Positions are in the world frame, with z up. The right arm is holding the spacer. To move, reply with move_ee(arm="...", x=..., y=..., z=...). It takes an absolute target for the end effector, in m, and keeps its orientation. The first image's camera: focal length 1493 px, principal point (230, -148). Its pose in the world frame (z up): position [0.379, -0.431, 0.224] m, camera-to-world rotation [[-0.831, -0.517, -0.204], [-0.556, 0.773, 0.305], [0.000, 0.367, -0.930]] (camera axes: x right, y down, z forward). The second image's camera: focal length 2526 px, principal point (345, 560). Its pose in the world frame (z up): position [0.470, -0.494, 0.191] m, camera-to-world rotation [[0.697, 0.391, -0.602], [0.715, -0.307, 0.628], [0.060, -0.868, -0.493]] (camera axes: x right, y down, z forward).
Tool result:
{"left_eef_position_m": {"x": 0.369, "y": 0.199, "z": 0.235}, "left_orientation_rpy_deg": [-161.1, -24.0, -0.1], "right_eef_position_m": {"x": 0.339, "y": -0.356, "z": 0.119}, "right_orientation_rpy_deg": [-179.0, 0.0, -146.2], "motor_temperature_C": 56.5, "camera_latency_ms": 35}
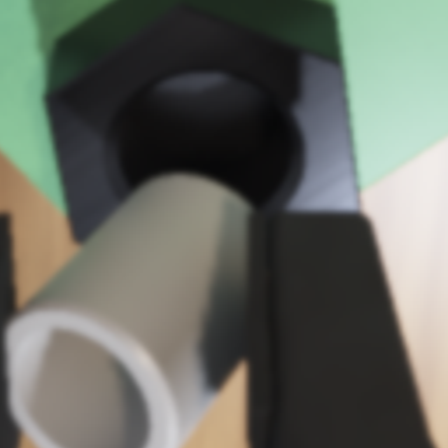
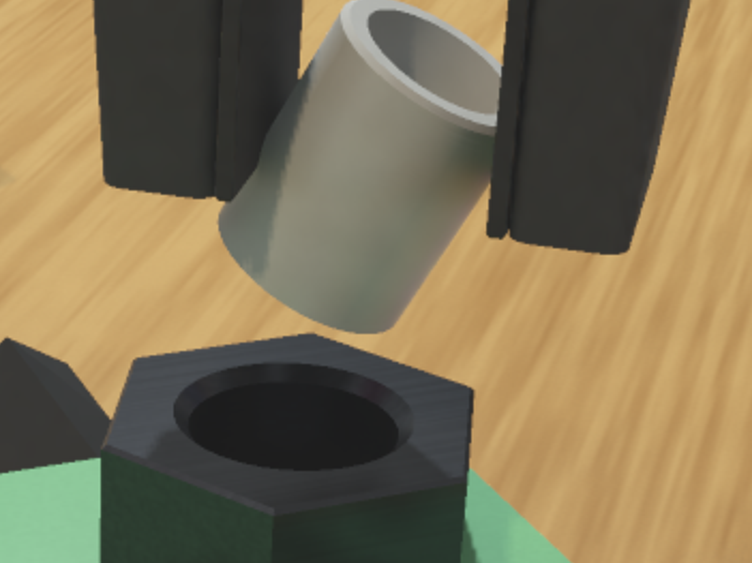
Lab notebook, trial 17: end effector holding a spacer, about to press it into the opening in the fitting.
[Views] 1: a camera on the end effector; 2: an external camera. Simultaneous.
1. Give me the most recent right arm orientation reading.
[-179.0, 0.0, -146.2]
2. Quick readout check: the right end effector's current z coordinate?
0.119 m
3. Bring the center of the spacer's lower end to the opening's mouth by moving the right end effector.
move_ee(arm="right", x=0.340, y=-0.358, z=0.107)
